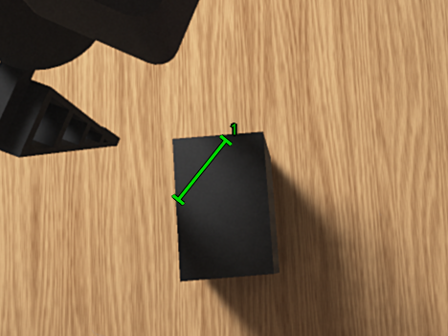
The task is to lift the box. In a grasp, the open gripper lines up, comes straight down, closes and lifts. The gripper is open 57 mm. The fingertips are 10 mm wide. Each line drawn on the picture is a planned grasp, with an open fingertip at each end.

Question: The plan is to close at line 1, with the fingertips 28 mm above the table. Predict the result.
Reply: It slips out as the fingers close.
